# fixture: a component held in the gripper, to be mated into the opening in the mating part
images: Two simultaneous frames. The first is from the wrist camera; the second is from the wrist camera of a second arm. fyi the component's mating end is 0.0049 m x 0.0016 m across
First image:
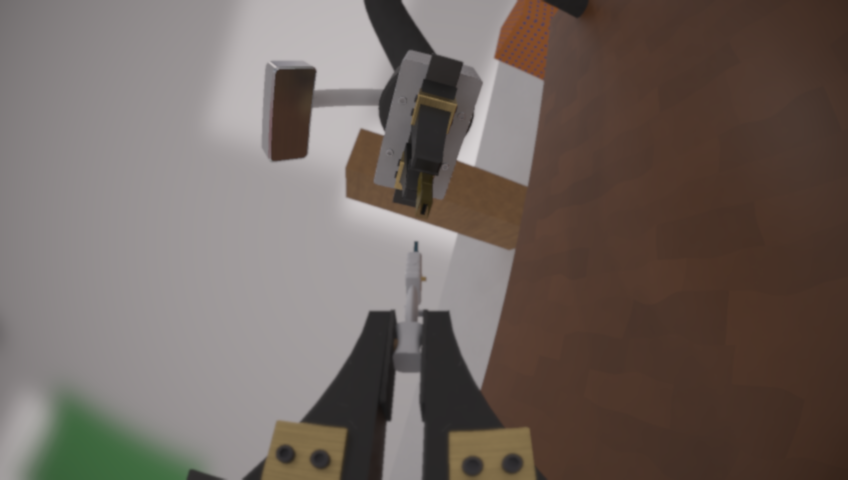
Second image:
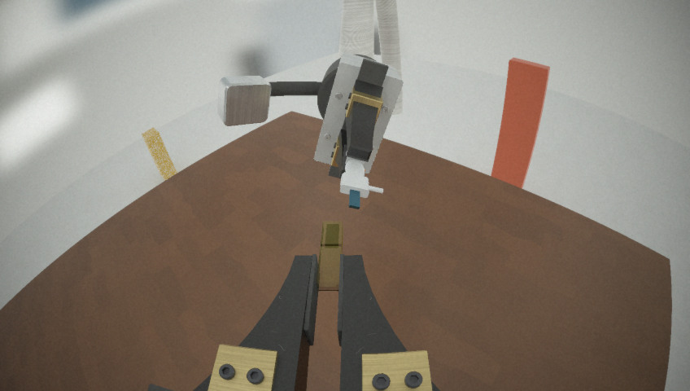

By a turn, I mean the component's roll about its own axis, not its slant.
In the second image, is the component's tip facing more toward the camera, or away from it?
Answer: toward

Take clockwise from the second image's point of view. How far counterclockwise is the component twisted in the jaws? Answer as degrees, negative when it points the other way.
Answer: 2
